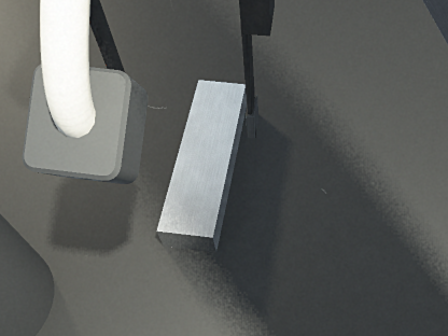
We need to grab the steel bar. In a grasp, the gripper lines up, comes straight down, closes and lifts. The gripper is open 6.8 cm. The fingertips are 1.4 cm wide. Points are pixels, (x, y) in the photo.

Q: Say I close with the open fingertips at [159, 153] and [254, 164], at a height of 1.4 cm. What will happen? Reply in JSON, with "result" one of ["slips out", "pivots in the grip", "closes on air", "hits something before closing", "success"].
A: {"result": "success"}
